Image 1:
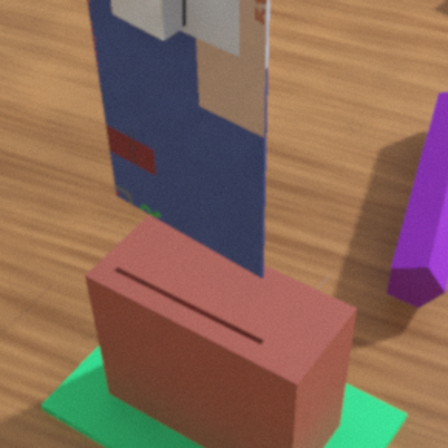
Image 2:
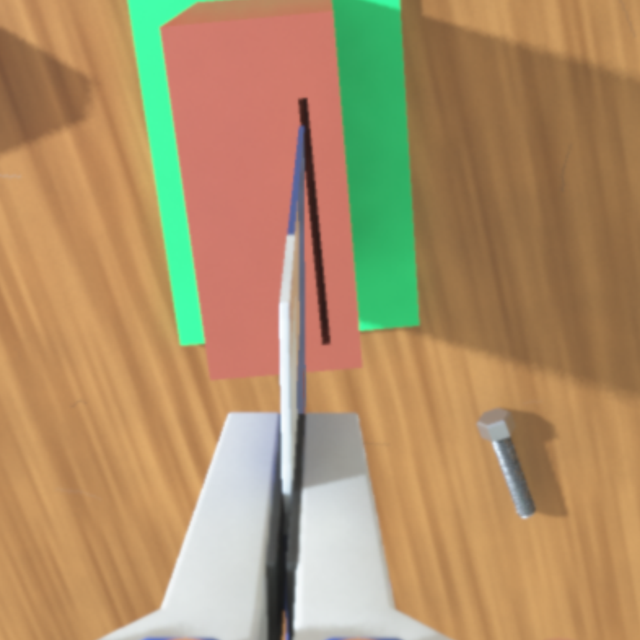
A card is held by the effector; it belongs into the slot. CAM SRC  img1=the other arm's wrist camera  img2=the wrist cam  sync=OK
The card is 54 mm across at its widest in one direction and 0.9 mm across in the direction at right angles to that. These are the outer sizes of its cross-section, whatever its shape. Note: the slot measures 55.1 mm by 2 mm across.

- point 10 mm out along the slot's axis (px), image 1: (184, 281)
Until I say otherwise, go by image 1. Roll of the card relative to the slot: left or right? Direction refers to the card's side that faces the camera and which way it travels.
left
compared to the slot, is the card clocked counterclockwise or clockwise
clockwise
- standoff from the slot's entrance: 27.2 mm
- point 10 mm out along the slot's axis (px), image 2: (314, 241)
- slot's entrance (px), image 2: (315, 227)
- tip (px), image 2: (302, 268)
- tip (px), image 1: (187, 235)
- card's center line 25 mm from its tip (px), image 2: (299, 319)
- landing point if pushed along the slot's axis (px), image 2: (304, 226)
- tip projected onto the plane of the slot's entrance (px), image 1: (191, 300)
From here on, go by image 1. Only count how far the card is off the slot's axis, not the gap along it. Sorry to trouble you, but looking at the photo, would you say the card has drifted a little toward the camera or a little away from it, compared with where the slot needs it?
away
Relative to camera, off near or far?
Far
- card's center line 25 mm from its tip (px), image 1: (181, 164)
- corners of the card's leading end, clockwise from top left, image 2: (298, 133), (303, 133), (305, 391), (301, 391)
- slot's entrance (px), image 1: (186, 304)
